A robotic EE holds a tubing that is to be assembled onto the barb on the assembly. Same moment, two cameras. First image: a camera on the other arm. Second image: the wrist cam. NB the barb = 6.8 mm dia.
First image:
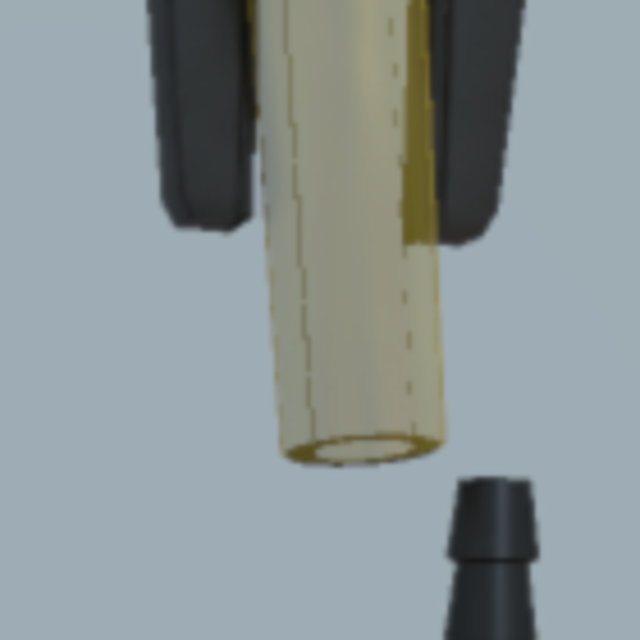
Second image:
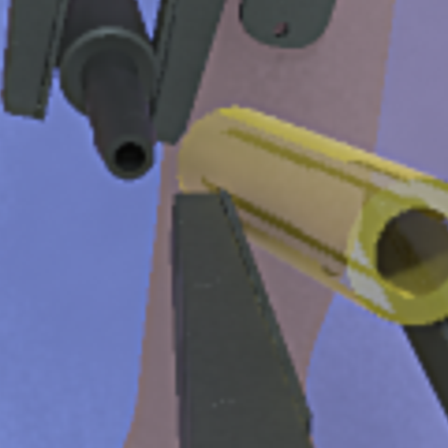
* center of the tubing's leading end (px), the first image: [362, 449]
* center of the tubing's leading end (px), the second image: [231, 163]
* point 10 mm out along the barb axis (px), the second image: [139, 196]
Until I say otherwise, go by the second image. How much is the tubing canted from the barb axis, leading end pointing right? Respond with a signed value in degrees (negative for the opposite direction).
-14
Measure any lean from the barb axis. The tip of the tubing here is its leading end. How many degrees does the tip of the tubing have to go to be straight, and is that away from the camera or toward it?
10°, toward the camera
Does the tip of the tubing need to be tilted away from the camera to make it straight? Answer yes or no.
no
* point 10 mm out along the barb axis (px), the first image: [499, 344]
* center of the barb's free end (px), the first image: [494, 480]
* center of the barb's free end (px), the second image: [129, 157]
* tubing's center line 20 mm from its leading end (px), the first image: [346, 168]
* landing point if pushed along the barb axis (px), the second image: [228, 157]
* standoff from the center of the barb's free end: 2 mm
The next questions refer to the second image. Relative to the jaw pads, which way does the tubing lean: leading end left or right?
left
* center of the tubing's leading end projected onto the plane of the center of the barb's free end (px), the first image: [362, 474]
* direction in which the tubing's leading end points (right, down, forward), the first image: [0.10, 0.95, 0.29]
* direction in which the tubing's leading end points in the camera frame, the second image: [-0.15, -0.14, 0.98]
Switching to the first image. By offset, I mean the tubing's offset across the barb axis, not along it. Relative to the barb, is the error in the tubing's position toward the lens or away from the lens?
Toward the lens
